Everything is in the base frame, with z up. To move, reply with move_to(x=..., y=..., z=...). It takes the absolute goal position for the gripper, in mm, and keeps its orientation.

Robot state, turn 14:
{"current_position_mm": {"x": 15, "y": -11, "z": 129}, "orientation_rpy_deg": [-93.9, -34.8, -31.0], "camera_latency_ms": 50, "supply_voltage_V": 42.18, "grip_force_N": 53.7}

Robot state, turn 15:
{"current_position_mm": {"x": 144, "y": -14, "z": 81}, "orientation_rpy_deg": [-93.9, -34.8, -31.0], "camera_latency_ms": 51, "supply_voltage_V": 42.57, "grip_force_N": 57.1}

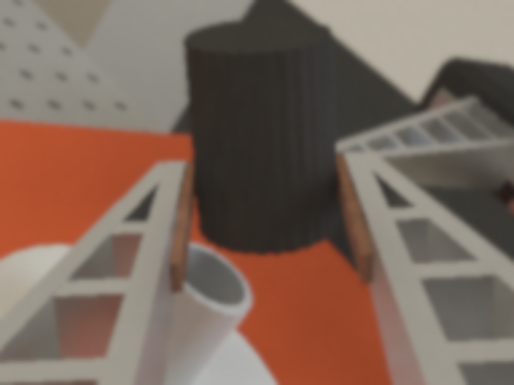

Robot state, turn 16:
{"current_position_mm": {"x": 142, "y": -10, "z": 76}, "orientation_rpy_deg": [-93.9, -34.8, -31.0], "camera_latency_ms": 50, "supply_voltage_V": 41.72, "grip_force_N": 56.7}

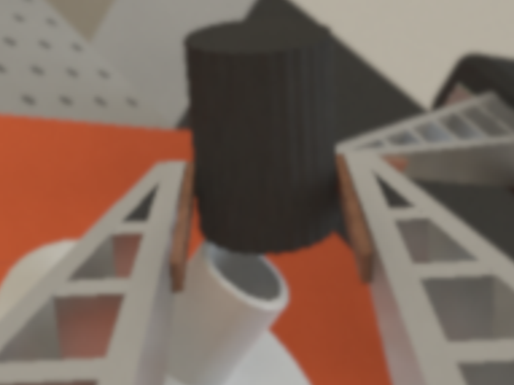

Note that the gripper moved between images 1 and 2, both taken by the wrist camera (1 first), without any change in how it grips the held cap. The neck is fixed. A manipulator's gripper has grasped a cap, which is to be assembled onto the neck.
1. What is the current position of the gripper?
{"x": 142, "y": -10, "z": 76}
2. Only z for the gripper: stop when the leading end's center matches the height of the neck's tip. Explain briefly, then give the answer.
Now at {"x": 142, "y": -10, "z": 76}
Move by {"x": 0, "y": 0, "z": -6}
x: 142 + 0 = 142
y: -10 + 0 = -10
z: 76 - 6 = 70
=> move_to(x=142, y=-10, z=70)
